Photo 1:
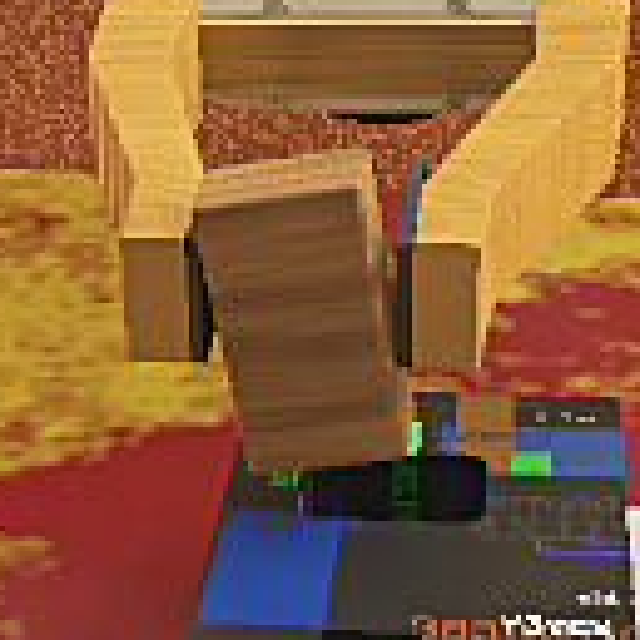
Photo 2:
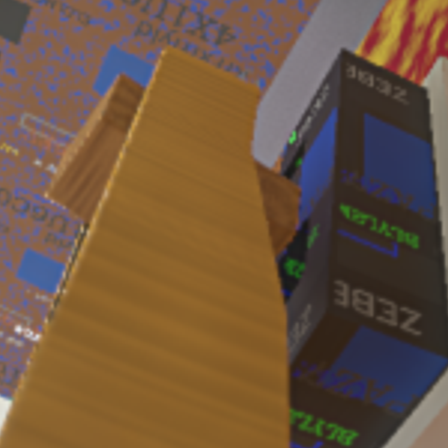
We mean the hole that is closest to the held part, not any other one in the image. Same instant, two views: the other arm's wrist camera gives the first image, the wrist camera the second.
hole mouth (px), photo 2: x=277, y=289
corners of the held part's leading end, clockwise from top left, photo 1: x=262, y=426, x=416, y=408, x=409, y=460, x=248, y=478
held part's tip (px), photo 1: x=333, y=443

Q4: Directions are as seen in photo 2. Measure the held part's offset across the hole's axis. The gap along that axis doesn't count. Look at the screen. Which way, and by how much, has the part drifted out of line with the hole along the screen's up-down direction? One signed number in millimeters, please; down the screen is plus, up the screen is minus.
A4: -6.4 mm

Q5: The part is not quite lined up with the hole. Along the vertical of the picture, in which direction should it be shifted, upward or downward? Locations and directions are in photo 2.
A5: Downward

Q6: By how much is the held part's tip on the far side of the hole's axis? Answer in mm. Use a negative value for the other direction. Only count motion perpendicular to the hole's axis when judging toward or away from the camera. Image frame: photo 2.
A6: -5.6

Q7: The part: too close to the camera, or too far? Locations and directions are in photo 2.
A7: Too close
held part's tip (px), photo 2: x=265, y=248
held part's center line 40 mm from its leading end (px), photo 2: x=84, y=135

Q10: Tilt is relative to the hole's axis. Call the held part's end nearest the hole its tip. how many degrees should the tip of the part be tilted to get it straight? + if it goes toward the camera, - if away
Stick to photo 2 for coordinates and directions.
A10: +6°

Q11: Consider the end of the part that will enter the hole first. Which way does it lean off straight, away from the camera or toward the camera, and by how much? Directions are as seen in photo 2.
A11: Away from the camera, 6°
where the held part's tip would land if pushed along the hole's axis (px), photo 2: x=295, y=261

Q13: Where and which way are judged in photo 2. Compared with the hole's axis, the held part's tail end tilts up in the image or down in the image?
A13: up

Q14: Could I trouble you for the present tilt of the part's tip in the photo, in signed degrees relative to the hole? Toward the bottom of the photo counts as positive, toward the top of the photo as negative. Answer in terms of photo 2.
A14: +8°
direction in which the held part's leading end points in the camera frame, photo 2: [0.78, 0.55, 0.30]
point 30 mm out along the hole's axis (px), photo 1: x=393, y=293
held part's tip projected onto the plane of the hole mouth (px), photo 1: x=334, y=481
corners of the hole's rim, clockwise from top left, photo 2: x=310, y=209, x=304, y=274, x=244, y=367, x=253, y=301
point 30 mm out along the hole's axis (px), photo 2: x=134, y=228
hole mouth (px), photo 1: x=392, y=485
